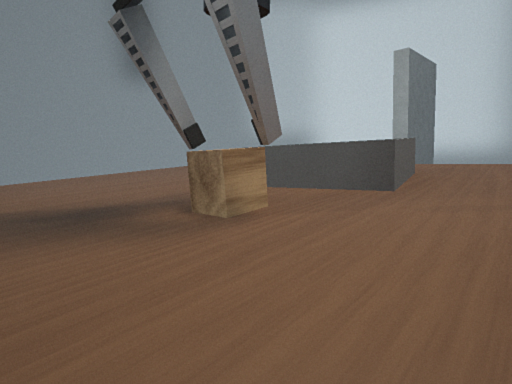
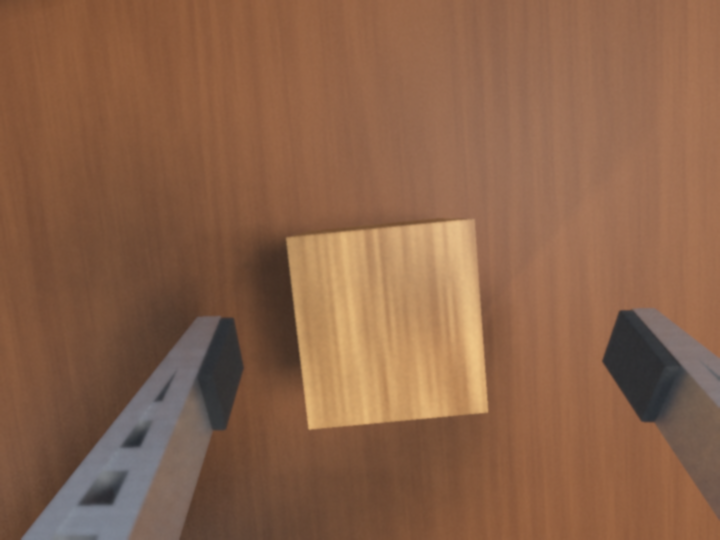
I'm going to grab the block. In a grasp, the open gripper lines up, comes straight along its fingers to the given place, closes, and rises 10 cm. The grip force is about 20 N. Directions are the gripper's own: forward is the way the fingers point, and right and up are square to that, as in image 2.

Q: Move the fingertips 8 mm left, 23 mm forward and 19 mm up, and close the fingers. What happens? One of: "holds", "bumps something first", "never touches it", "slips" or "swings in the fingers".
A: holds
